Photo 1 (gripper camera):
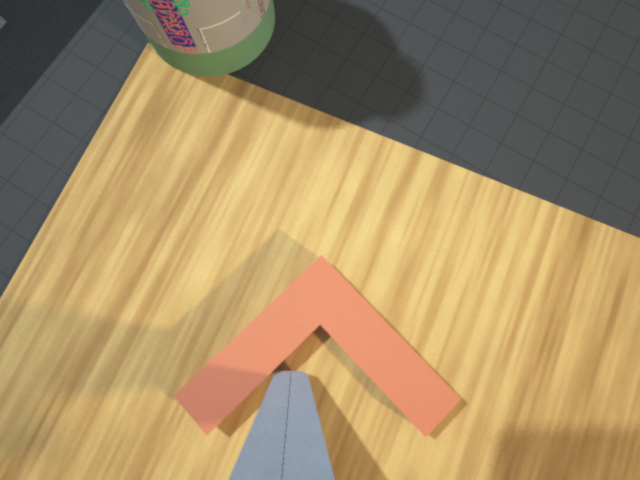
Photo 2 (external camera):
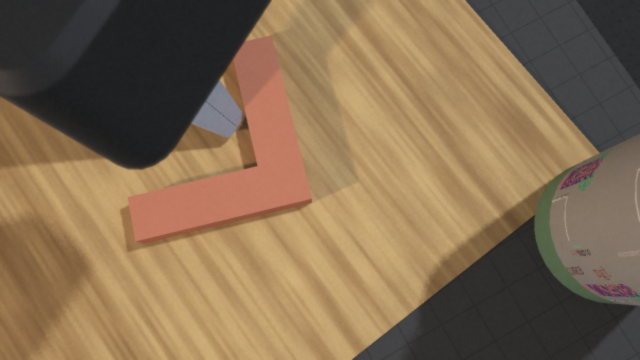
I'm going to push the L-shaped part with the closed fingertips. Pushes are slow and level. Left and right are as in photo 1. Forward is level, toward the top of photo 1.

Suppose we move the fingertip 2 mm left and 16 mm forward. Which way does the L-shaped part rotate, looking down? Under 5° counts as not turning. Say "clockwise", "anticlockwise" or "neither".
clockwise
